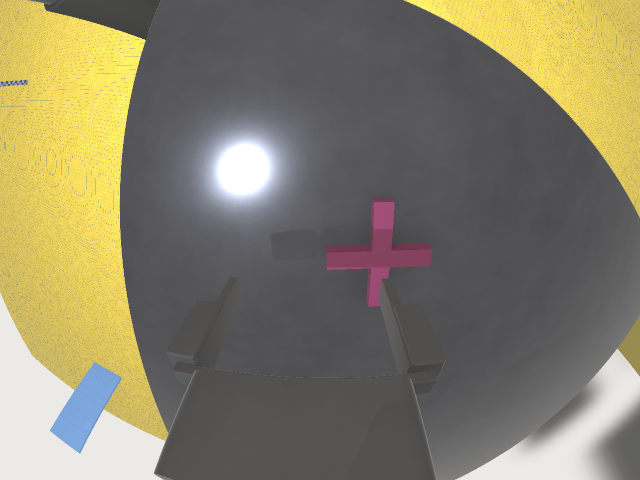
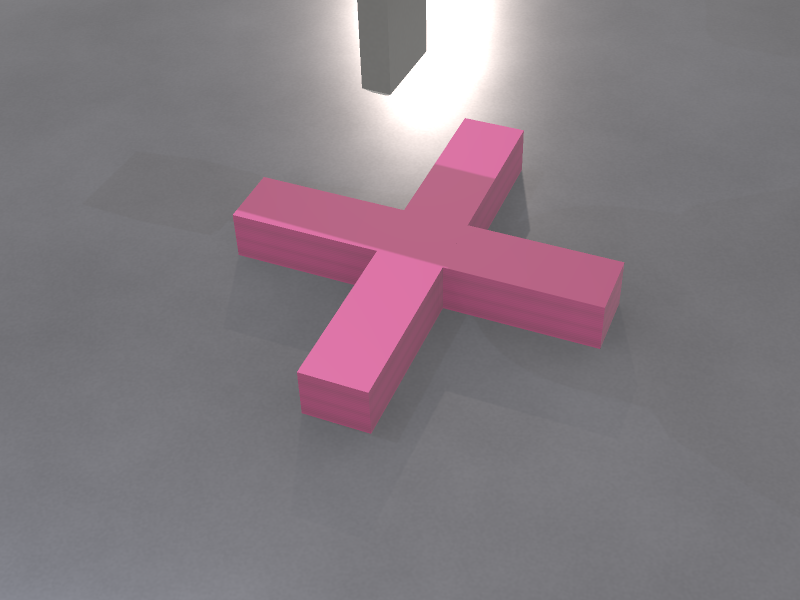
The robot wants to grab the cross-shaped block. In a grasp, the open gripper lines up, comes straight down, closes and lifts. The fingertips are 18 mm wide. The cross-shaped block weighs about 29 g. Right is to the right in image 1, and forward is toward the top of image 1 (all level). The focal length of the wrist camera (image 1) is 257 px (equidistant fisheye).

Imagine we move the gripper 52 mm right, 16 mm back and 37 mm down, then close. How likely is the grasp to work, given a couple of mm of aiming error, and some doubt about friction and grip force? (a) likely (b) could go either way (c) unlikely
c
